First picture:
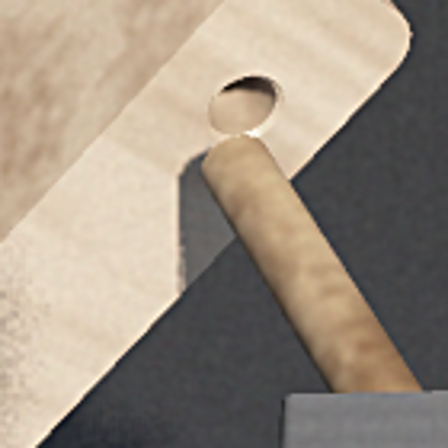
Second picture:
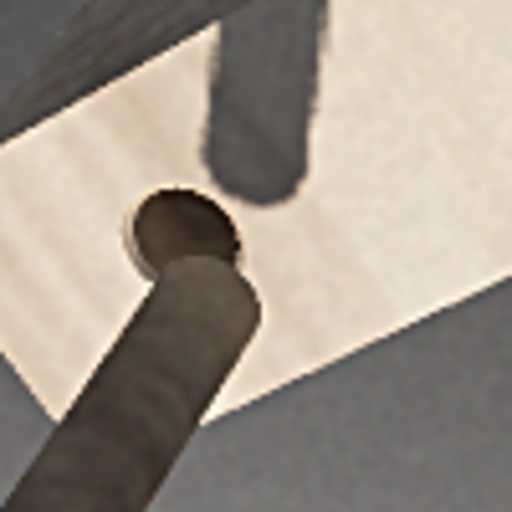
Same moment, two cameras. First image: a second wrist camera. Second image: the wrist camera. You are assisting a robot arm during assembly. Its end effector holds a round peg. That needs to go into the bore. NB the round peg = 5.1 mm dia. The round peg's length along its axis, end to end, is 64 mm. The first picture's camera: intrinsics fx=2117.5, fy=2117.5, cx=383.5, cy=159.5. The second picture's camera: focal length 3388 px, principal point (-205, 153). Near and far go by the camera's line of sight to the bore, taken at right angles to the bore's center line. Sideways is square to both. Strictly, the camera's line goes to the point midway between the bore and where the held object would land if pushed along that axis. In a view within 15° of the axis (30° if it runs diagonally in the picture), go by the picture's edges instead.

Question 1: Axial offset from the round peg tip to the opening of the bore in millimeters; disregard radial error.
4.8 mm

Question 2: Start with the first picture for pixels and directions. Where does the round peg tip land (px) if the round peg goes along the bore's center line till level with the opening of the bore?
(208, 122)

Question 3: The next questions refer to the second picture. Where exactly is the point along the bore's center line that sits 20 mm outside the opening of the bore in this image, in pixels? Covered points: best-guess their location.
(27, 470)

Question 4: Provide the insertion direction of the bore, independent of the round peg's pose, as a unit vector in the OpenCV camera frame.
[0.42, -0.46, 0.78]

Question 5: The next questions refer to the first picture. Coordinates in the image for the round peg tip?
(234, 163)

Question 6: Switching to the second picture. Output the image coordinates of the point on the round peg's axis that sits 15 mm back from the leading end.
(92, 481)

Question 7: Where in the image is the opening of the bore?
(183, 241)

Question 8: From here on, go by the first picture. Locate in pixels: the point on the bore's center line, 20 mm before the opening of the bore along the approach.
(361, 290)

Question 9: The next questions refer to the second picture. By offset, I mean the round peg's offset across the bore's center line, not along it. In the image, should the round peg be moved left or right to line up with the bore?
Left

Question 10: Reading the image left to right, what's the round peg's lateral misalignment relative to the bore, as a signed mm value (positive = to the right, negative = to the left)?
+2.5 mm

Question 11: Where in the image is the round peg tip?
(207, 304)

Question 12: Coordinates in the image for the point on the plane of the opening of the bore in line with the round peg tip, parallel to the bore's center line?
(241, 252)

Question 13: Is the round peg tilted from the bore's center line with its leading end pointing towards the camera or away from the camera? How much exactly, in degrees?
0.0°

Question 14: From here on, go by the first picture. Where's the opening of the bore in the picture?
(245, 109)

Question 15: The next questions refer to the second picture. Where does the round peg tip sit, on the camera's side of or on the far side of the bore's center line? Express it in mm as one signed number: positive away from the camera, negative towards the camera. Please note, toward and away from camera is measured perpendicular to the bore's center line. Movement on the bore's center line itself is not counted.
-1.3

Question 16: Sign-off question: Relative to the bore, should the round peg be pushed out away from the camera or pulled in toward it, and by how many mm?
Out away from the camera, 1.3 mm

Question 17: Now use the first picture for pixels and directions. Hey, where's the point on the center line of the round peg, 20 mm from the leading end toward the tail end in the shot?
(353, 355)

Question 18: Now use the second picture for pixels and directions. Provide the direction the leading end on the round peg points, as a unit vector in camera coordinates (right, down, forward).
[0.42, -0.46, 0.78]
